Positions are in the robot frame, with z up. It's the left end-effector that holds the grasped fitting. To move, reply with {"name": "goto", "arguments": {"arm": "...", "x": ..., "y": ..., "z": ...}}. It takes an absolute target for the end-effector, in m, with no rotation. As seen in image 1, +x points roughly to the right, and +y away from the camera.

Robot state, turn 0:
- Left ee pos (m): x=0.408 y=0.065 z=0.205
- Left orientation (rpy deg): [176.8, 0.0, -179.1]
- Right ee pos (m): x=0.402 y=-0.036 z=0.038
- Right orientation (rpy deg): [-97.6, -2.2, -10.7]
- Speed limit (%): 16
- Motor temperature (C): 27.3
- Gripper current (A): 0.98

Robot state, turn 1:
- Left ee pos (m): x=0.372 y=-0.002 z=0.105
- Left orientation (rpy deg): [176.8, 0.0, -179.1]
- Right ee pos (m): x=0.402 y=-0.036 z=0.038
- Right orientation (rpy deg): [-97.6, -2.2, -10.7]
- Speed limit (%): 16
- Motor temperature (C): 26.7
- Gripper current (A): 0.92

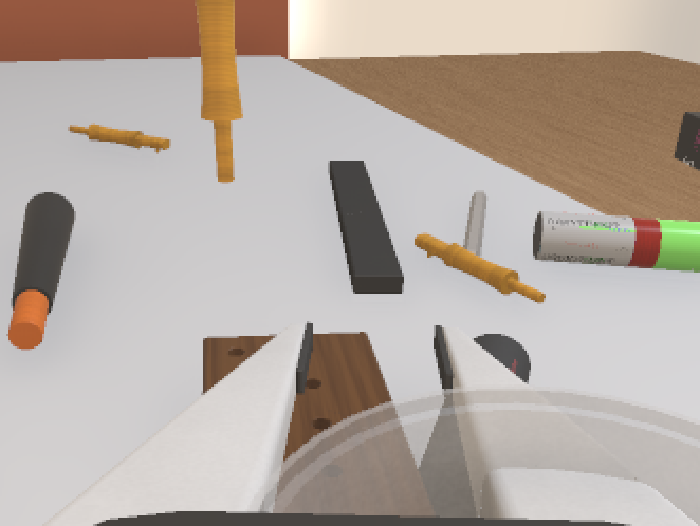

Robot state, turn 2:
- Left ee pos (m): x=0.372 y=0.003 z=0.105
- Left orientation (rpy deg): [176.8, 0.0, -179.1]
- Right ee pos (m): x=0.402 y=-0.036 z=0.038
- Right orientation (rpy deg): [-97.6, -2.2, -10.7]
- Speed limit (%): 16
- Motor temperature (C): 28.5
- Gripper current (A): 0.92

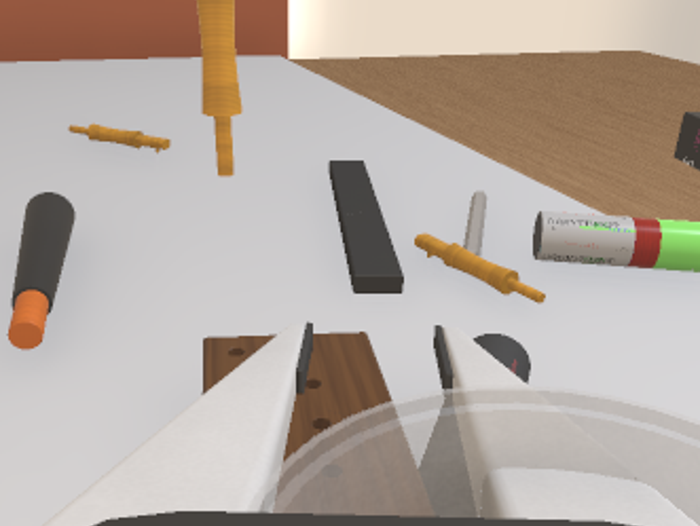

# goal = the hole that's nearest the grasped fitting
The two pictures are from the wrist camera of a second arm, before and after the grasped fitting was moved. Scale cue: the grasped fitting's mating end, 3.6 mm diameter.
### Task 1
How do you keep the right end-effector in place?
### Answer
{"name": "goto", "arguments": {"arm": "right", "x": 0.402, "y": -0.036, "z": 0.038}}

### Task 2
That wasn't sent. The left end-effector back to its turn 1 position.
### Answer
{"name": "goto", "arguments": {"arm": "left", "x": 0.372, "y": -0.002, "z": 0.105}}
